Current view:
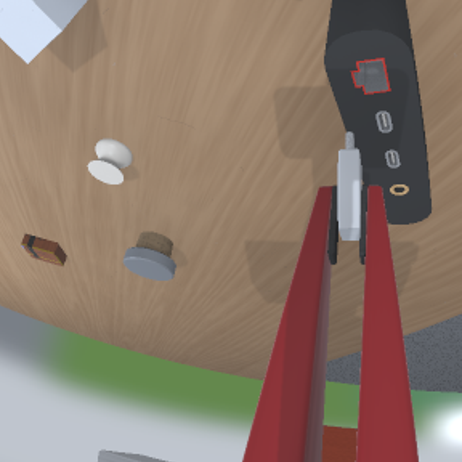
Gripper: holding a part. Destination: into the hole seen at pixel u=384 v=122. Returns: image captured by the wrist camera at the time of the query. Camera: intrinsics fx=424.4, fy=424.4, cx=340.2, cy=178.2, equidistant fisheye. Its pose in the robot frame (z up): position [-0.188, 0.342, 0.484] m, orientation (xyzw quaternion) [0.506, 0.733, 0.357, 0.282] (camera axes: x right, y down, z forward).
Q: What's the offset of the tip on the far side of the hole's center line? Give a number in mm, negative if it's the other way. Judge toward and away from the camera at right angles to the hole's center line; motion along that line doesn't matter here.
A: -3.6

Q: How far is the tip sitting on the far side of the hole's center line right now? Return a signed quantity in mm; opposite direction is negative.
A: -3.6

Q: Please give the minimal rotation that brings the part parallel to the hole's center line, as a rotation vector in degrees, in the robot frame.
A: [7, -10, 0]

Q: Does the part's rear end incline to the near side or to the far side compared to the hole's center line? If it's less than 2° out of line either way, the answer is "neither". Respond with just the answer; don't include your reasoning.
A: Far side

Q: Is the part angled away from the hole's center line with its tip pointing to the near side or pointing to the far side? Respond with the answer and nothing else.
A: Near side

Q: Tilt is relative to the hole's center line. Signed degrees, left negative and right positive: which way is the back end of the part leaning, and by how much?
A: +2°

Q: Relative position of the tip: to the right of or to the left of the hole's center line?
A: Left

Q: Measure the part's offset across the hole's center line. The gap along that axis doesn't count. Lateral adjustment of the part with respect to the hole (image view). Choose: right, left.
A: Right

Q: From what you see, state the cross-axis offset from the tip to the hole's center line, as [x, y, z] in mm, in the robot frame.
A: [-0.7, 11.5, 0.0]

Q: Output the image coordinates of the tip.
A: (350, 138)

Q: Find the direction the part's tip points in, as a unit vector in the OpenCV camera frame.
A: [0.00, -0.91, 0.41]

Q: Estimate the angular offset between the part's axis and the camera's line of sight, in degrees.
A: 60

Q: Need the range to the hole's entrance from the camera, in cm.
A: 14.2 cm

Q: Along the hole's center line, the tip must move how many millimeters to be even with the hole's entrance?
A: 10.6 mm

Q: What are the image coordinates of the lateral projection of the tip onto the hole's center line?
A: (384, 146)

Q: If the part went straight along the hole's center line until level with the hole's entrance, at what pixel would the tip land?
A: (351, 114)
